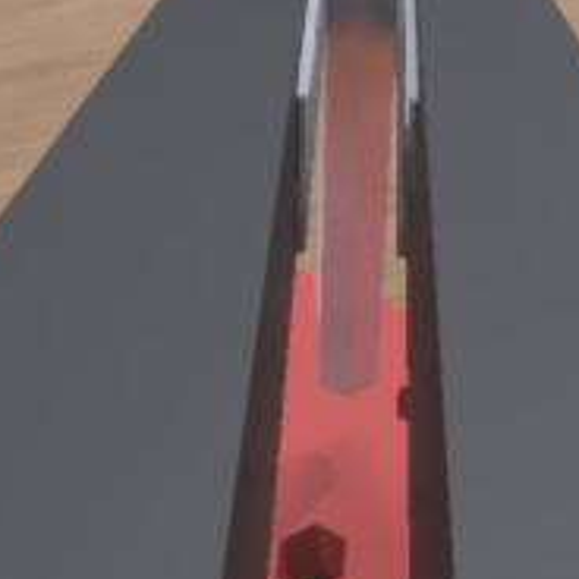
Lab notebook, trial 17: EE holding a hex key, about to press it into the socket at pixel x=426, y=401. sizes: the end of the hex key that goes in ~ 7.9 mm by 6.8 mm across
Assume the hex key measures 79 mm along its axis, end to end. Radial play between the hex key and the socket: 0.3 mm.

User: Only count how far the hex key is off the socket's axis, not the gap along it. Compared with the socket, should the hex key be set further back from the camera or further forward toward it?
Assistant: Further back
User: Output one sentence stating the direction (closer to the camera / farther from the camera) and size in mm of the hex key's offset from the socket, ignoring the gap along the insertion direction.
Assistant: The hex key is 5.6 mm closer to the camera.
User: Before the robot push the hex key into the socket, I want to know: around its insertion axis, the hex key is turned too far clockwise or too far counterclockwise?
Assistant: Too far counterclockwise
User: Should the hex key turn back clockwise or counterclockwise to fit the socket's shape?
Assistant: clockwise
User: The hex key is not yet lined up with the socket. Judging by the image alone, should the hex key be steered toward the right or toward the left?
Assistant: Toward the right
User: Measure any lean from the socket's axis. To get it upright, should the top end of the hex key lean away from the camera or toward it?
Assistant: away
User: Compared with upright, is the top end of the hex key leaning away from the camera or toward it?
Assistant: toward
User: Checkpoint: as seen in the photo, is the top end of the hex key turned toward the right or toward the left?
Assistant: right
